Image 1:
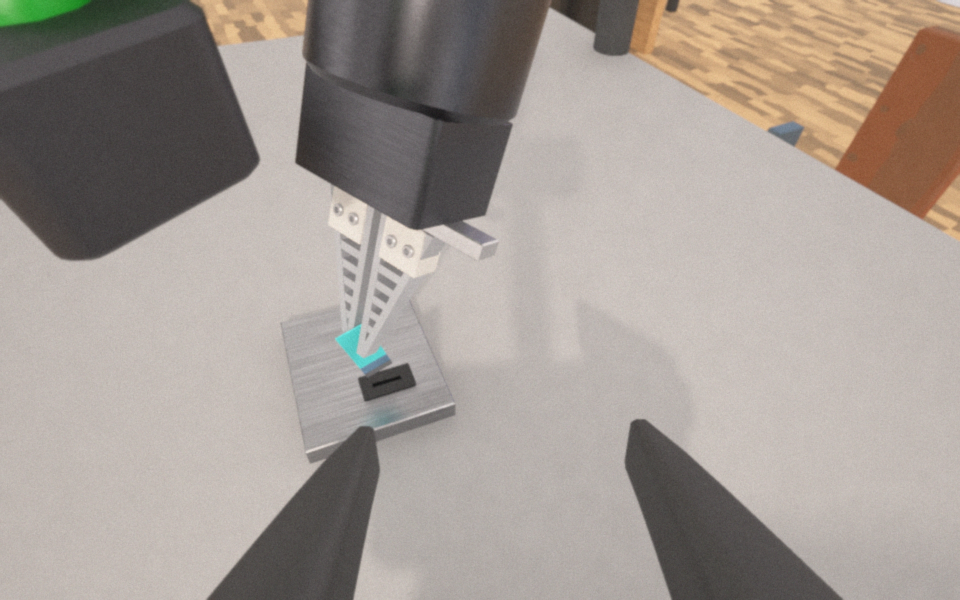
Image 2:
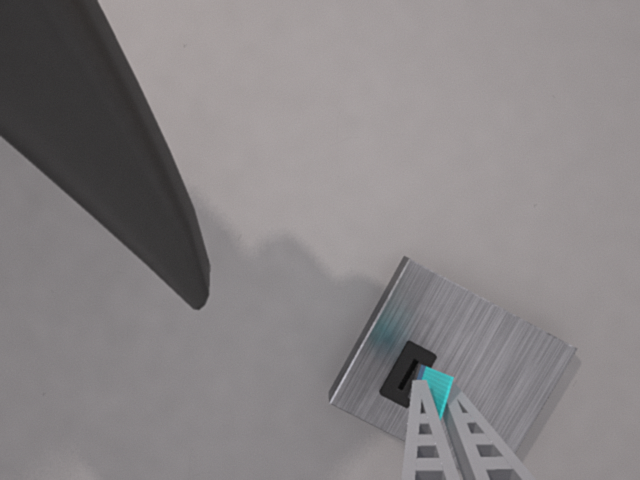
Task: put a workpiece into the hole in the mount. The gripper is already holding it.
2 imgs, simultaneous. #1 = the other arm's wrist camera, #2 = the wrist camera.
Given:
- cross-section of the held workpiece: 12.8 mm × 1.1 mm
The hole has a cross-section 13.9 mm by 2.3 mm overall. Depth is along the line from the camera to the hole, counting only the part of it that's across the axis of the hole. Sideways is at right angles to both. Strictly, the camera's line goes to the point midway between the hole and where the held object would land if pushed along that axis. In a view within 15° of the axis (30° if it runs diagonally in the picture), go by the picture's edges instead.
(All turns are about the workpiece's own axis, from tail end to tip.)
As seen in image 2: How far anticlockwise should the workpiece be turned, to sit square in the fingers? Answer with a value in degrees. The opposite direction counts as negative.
22.4
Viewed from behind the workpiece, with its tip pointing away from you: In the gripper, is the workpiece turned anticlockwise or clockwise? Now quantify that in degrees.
22.4° clockwise
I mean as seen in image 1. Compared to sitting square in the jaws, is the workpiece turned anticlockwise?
No
